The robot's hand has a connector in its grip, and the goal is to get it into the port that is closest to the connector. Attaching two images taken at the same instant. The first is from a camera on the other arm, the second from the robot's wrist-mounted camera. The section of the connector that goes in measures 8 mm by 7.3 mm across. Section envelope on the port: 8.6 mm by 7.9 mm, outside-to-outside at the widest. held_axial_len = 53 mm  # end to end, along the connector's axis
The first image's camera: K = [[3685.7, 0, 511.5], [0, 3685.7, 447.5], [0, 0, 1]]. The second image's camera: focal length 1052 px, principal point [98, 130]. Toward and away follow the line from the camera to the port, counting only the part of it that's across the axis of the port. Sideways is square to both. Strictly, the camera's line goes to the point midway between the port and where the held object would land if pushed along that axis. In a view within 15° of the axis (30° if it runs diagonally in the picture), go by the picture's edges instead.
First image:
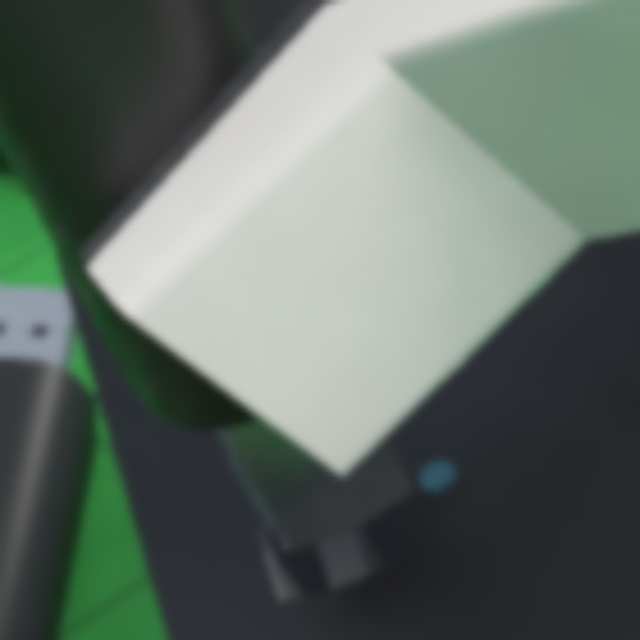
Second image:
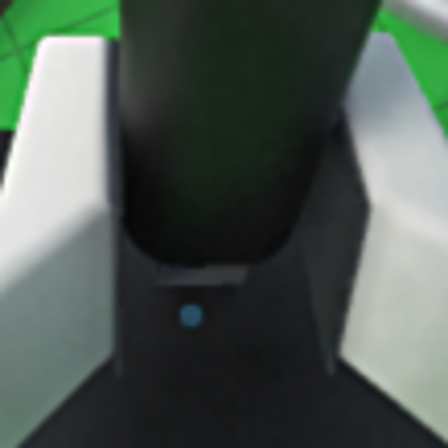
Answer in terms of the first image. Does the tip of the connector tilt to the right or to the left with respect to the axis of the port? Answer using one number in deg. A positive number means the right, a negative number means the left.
-5

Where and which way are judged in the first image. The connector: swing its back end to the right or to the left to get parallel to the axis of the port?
left

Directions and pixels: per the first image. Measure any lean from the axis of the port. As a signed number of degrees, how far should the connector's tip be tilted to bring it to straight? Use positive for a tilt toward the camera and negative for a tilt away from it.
-5°

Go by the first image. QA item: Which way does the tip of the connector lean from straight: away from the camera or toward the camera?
The tip leans 5° toward the camera.

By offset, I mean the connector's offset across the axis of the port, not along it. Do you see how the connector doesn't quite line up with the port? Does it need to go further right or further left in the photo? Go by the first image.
It needs to go further left.

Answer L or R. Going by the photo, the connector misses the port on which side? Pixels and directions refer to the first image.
R

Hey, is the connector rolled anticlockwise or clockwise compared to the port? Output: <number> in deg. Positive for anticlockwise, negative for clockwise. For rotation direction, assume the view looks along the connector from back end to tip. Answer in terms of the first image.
13

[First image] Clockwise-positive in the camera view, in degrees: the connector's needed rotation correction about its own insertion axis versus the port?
13°
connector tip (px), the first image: [328, 494]
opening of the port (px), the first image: [330, 533]
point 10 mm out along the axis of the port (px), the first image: [257, 420]
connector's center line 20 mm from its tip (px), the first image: [191, 223]
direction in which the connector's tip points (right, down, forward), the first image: [0.32, 0.70, 0.63]
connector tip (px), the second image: [197, 248]
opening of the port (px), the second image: [204, 253]
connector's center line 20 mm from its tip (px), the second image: [214, 154]
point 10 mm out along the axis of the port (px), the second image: [203, 204]
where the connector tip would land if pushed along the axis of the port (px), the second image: [197, 262]
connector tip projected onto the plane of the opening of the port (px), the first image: [351, 528]

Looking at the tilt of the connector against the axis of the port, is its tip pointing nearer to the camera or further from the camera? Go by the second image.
further
